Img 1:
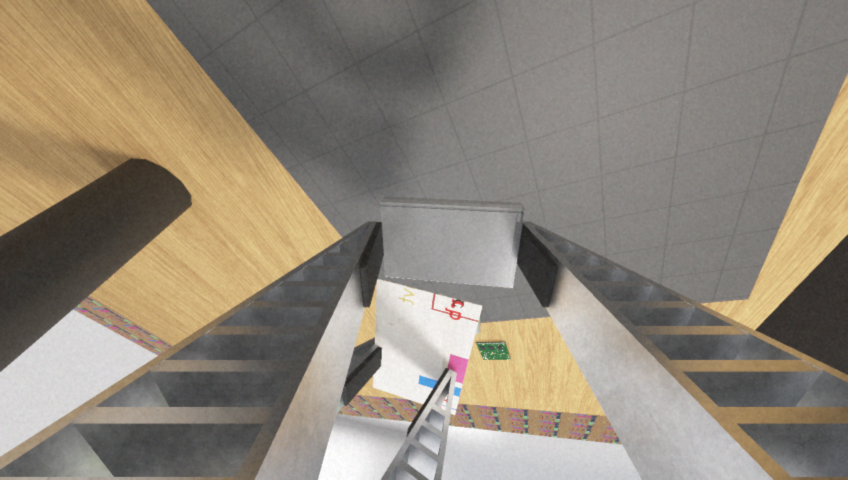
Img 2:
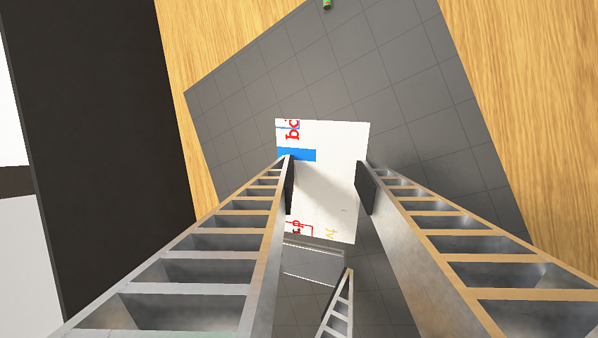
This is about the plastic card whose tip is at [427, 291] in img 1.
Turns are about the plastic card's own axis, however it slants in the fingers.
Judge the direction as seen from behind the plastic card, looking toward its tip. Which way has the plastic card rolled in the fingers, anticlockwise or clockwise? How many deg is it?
clockwise, 14 deg
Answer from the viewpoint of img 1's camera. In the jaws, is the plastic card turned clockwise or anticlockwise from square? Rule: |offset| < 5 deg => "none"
anticlockwise
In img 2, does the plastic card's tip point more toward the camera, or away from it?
away
